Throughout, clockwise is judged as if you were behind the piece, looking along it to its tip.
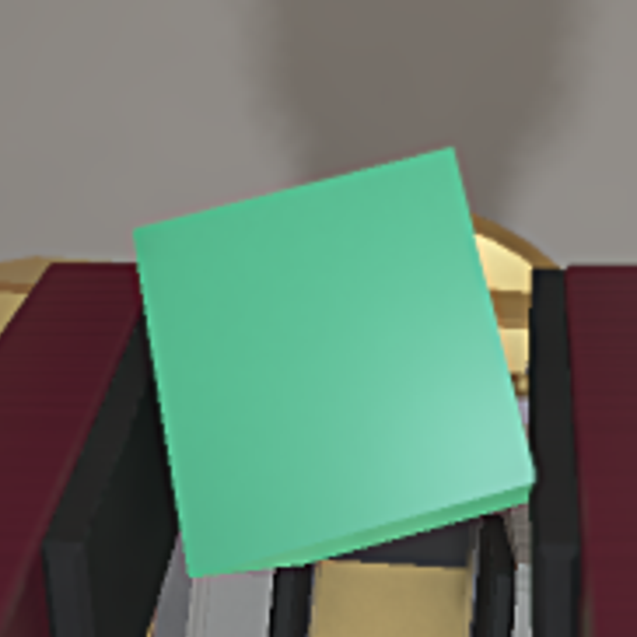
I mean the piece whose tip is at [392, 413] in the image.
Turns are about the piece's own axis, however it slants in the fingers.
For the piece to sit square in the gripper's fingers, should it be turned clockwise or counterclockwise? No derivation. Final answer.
clockwise
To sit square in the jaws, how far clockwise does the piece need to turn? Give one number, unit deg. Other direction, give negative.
14.8
